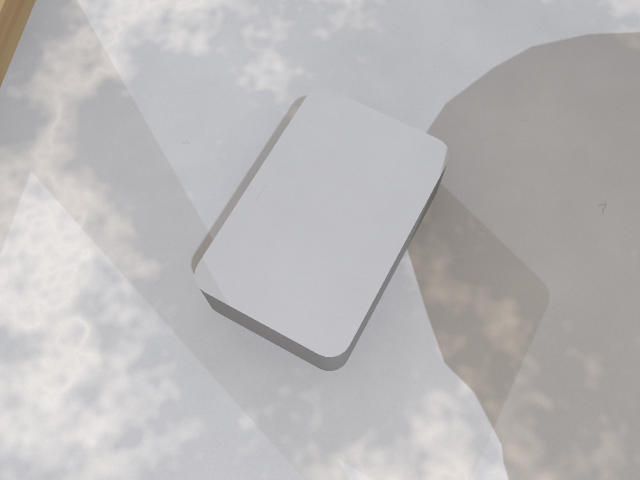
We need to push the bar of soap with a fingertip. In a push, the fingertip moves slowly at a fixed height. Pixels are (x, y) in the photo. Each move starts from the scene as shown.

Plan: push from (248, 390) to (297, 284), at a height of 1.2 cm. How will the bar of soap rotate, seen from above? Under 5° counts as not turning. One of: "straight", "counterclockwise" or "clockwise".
straight

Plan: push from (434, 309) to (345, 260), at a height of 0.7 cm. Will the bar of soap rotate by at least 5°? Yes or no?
Yes

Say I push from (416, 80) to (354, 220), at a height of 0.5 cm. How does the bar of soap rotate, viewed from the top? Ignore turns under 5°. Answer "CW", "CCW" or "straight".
CW

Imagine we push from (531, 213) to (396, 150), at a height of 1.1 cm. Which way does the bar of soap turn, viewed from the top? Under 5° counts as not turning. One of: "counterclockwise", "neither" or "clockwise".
counterclockwise

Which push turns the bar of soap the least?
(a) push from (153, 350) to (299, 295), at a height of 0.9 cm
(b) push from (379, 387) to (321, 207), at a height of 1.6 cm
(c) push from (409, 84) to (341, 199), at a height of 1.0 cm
(c)

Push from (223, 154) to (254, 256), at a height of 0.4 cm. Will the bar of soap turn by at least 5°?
Yes.

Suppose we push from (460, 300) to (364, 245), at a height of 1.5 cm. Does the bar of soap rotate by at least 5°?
No

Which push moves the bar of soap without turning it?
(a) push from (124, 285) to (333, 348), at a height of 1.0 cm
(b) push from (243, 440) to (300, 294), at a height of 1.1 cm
(b)

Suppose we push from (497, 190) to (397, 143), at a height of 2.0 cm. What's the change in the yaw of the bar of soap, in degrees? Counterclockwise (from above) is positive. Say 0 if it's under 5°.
24

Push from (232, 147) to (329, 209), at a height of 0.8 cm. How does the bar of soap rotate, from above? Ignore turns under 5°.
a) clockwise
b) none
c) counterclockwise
a

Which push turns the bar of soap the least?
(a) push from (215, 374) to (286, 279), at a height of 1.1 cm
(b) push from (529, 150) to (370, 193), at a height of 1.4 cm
(a)

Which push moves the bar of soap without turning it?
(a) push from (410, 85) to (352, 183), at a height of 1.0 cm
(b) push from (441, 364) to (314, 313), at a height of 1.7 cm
(a)
